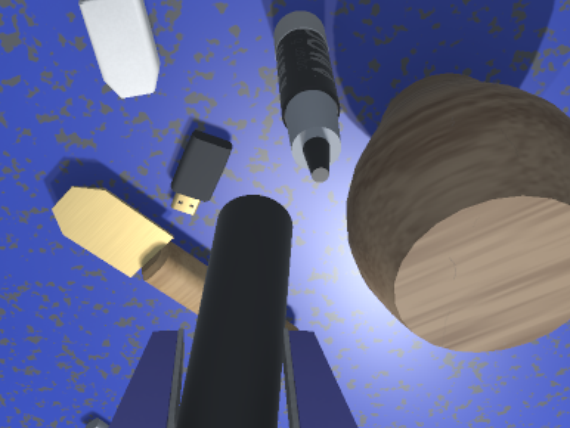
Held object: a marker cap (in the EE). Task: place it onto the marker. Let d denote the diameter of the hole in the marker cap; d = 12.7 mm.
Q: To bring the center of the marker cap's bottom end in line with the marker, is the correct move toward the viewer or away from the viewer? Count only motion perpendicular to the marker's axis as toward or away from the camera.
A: toward
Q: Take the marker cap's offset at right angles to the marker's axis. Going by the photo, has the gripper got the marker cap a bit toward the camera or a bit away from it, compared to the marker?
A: A bit away from the camera, 3.3 mm.
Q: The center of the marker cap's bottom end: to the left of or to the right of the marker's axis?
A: left
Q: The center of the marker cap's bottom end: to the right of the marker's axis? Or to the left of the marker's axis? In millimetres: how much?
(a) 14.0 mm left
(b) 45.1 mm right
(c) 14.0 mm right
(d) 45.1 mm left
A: a
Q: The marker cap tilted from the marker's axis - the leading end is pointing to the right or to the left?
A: right
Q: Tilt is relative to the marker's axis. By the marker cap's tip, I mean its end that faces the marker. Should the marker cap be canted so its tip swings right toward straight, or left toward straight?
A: Left
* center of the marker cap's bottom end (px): [254, 225]
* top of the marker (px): [320, 175]
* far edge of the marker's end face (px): [320, 182]
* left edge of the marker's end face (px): [311, 176]
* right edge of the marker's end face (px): [329, 174]
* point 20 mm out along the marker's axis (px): [329, 235]
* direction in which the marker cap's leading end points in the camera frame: [0.10, -0.67, 0.73]
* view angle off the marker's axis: 34°
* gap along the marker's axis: 10.2 mm
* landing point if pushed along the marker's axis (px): [253, 195]
